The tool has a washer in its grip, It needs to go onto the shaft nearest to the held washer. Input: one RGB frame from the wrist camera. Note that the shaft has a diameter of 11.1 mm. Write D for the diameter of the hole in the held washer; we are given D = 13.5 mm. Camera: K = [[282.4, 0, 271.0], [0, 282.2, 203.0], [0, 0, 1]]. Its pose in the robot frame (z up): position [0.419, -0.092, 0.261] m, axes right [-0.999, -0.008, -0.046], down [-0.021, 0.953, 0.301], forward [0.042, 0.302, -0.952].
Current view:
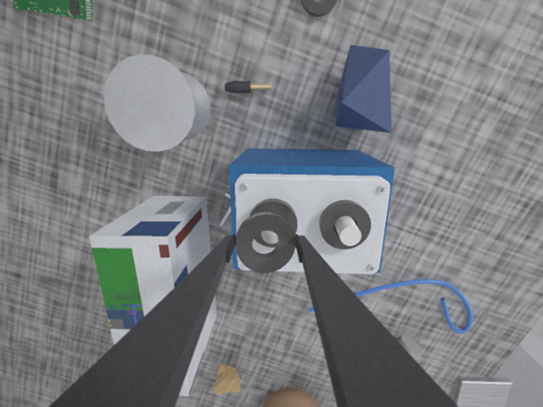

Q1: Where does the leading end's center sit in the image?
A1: (264, 240)
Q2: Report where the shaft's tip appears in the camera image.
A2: (271, 234)
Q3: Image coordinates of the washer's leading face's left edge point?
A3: (235, 237)
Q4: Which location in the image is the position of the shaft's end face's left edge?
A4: (261, 232)
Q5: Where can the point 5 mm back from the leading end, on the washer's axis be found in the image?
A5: (265, 243)
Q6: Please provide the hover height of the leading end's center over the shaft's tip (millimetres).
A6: 11.2 mm
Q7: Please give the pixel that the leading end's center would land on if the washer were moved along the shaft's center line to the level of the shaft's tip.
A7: (266, 231)
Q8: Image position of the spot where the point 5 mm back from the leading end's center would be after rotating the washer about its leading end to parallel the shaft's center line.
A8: (263, 245)
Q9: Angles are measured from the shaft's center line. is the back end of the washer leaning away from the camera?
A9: no
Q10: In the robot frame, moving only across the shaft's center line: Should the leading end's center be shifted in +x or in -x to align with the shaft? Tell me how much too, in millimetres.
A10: -x, 3.0 mm
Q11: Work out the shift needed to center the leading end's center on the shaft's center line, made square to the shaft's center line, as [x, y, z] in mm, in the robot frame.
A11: [-3.0, 1.4, 0.0]
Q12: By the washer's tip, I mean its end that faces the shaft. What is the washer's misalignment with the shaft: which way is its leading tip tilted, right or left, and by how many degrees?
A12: Left, 10 degrees
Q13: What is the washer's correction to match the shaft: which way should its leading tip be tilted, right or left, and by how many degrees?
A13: Right, 10 degrees
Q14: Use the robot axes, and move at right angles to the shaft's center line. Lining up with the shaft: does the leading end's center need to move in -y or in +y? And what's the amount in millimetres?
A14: +y, 1.4 mm
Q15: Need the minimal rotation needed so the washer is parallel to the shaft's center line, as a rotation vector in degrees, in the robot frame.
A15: [-10, 12, 0]
